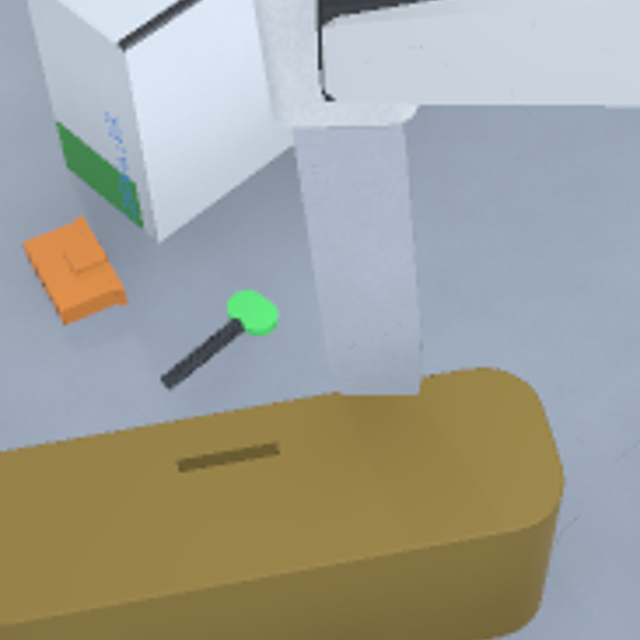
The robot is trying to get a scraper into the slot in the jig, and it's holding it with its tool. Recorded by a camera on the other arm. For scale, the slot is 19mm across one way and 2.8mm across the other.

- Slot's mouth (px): (228, 457)
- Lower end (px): (379, 393)
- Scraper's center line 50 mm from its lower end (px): (355, 189)
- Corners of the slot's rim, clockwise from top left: (176, 460), (277, 442), (279, 454), (179, 472)
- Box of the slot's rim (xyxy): [176, 442, 279, 472]
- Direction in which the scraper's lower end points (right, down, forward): [0.10, 0.51, 0.85]
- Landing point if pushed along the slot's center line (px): (379, 396)

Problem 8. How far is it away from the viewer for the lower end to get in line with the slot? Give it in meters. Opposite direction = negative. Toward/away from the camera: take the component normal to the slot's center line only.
-0.012

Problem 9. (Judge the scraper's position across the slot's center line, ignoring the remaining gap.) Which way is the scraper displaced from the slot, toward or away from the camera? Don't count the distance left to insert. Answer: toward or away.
away

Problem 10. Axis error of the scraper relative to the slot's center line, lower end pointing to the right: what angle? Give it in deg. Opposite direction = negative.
+4

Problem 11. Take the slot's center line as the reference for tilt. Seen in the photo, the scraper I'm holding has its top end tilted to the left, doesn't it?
Yes

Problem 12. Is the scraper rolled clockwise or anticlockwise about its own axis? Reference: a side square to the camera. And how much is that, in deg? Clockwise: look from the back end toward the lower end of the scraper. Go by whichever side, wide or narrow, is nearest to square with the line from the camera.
Clockwise, 9 deg

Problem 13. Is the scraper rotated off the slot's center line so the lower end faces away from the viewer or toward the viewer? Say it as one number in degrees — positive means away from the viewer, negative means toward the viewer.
-5

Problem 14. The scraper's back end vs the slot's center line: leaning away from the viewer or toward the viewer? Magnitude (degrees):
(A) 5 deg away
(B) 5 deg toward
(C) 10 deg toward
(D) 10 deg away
A

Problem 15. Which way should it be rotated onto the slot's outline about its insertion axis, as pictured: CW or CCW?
CCW

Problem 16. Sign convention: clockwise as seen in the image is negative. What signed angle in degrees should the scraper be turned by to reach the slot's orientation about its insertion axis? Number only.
16
